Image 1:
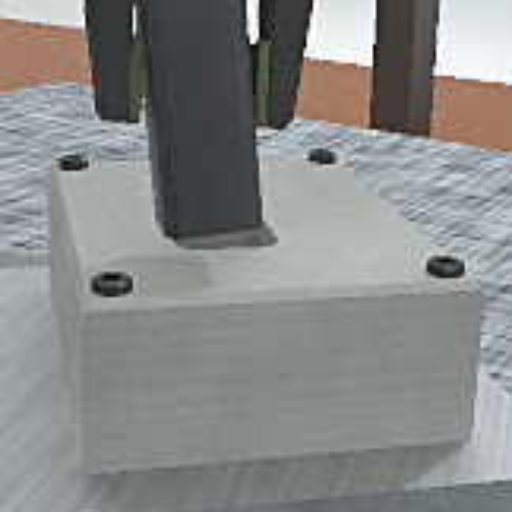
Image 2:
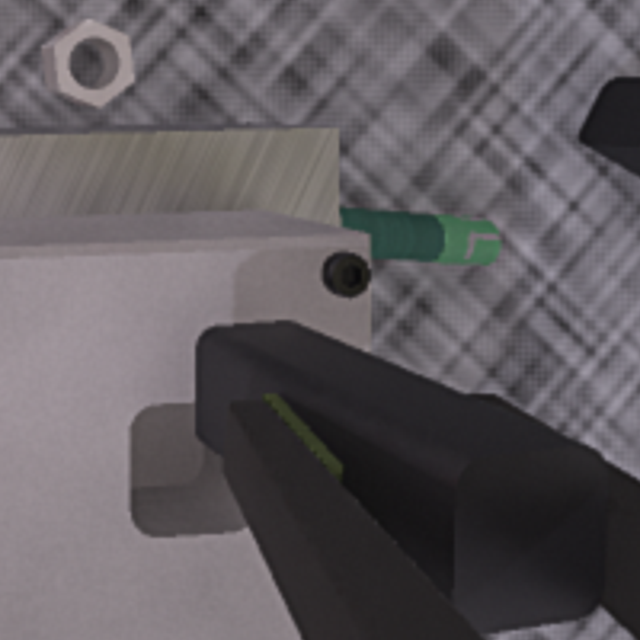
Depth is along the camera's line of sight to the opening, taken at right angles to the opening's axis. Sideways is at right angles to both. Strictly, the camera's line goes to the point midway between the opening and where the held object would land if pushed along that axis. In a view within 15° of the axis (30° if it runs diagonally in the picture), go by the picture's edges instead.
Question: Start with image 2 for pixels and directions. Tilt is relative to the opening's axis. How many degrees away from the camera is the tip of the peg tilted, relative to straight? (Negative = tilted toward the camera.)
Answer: -6°
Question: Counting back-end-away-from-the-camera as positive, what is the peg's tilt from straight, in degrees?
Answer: 6 degrees
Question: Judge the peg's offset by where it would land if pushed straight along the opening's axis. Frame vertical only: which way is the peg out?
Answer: Toward the top
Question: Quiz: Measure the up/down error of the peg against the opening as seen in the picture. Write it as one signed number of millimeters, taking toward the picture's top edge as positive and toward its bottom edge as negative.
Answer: +15 mm
